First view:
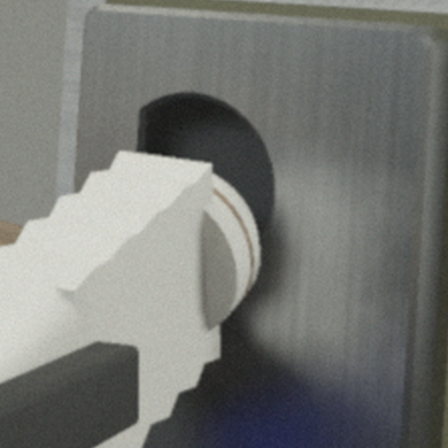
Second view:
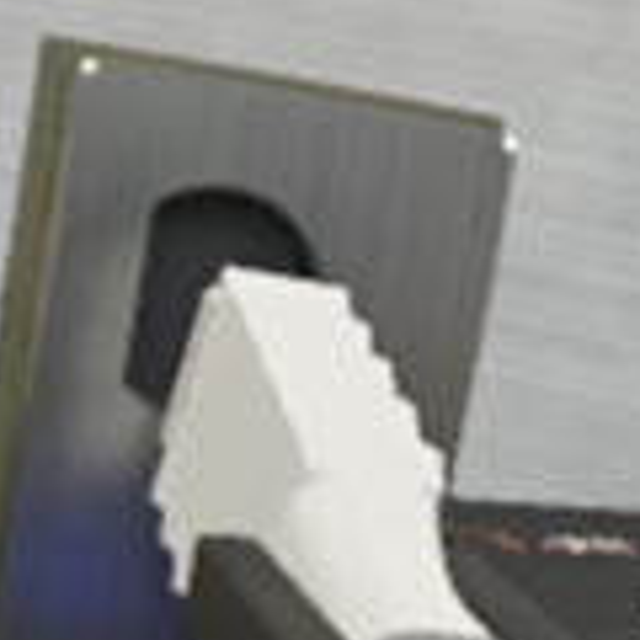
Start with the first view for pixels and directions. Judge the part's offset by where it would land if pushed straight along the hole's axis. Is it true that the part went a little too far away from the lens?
No
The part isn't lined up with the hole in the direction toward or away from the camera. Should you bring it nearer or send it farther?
Farther
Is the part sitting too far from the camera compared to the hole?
No
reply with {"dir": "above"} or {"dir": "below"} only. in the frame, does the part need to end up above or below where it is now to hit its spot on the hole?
{"dir": "above"}
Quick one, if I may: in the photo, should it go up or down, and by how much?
Up, 7.0 mm
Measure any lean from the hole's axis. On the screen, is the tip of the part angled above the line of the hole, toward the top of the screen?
Yes
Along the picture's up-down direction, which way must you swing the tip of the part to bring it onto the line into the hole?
Downward
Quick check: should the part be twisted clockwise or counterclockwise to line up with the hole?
counterclockwise
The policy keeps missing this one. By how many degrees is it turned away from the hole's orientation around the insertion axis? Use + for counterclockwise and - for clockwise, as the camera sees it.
-1.7°
